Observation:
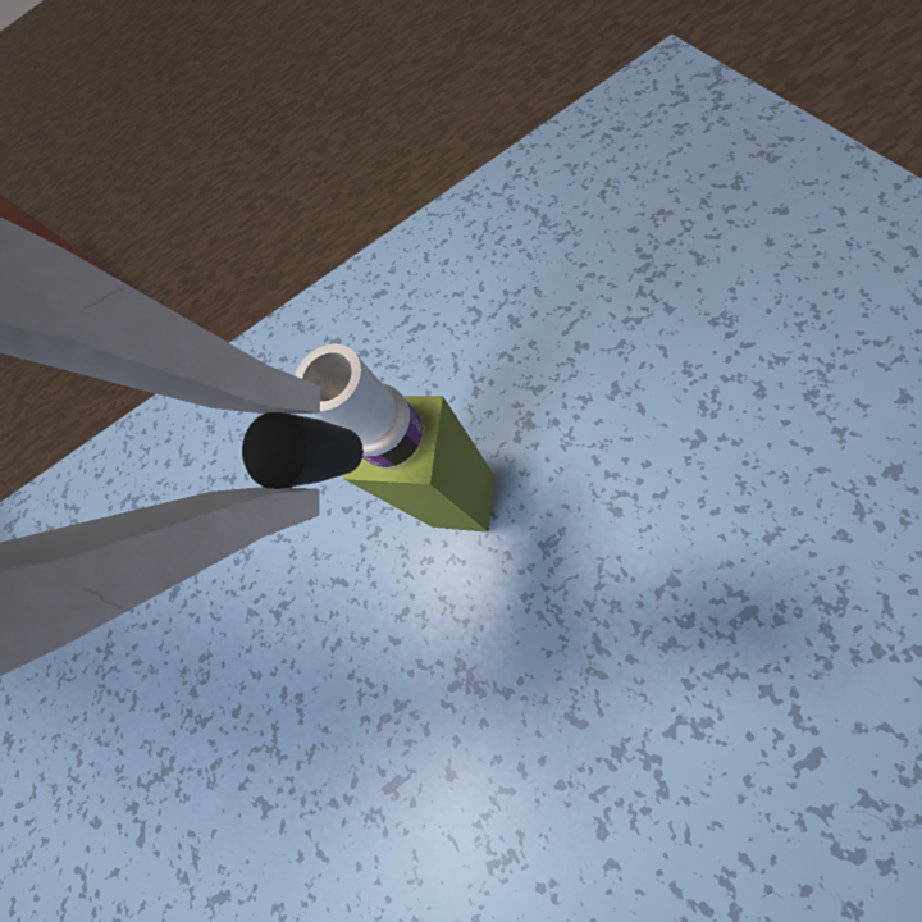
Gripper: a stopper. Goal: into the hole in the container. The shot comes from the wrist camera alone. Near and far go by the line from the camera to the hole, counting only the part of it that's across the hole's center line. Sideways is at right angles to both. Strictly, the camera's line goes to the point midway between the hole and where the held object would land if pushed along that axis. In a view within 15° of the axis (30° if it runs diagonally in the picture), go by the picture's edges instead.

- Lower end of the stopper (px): [342, 451]
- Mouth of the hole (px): [326, 376]
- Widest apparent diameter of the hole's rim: 55 px
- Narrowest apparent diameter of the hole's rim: 43 px
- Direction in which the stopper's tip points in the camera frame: [0.29, -0.01, 0.96]
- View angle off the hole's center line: 42 degrees
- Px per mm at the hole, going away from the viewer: 2.5
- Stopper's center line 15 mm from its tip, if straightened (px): [313, 431]
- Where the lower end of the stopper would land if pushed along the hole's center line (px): [348, 455]
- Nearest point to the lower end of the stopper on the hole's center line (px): [320, 371]

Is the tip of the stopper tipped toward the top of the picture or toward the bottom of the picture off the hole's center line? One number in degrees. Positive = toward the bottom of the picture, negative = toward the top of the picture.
-16

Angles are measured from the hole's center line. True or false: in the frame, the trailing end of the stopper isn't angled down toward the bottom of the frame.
False

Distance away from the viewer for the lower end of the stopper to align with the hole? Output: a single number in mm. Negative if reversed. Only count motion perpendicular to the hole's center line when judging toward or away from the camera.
24.6

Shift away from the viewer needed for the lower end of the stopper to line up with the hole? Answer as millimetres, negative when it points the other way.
24.6
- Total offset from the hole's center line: 28.3 mm
